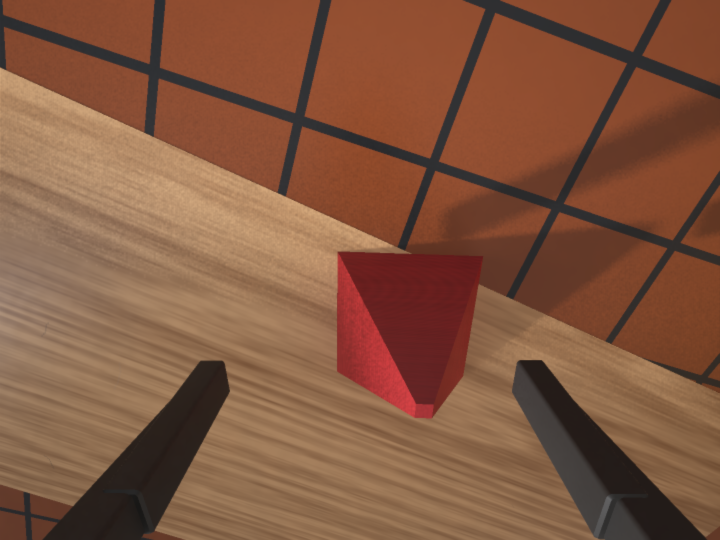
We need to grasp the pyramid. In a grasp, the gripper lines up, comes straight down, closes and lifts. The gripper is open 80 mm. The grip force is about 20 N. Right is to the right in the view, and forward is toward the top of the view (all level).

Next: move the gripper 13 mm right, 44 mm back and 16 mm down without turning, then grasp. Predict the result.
The fingers miss it, and close on air.

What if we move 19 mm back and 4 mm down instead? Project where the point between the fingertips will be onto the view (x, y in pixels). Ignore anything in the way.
[368, 418]

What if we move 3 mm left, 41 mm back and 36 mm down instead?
[360, 400]

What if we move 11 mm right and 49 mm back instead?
[402, 498]

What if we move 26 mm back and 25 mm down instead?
[368, 388]
